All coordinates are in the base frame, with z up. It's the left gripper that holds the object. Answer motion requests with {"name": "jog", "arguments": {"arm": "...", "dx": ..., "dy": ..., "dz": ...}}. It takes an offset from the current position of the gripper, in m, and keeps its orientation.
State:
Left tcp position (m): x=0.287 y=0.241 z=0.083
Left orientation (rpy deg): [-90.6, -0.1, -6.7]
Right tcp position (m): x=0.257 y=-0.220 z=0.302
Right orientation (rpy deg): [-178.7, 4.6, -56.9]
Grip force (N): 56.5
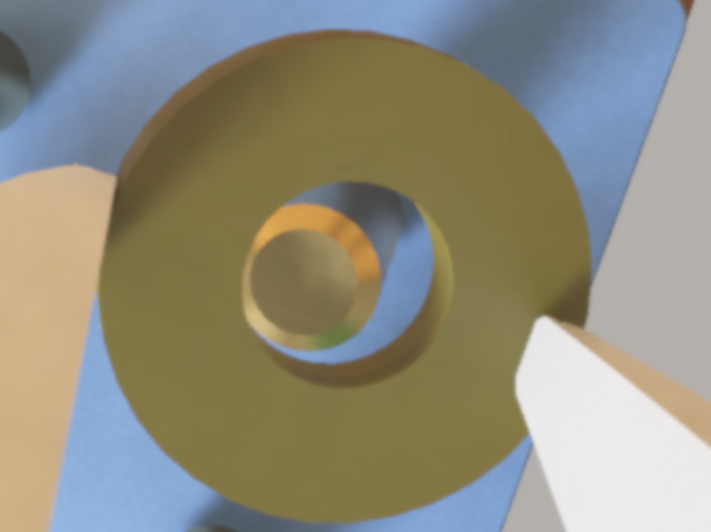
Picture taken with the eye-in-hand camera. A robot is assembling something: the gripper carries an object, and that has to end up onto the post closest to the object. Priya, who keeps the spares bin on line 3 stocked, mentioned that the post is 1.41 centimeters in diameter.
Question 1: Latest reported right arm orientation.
[-178.7, 4.6, -56.9]

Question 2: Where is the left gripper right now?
x=0.287 y=0.241 z=0.083
